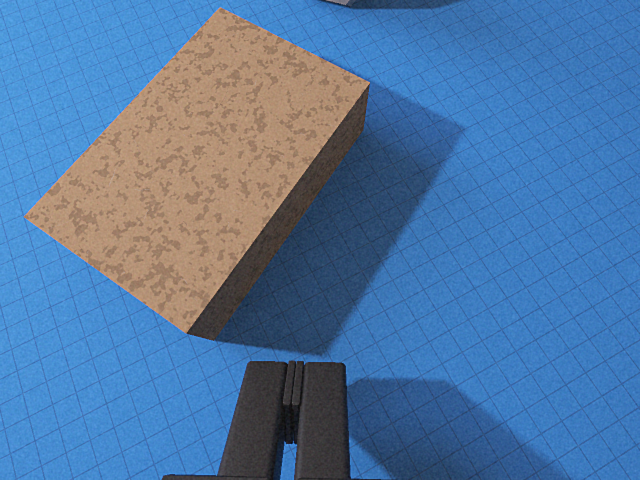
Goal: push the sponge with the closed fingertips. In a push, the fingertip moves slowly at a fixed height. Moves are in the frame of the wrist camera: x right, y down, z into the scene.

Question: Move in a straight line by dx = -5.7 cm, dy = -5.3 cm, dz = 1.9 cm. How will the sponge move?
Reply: It slides, and turns clockwise by about 40° (seen from above).
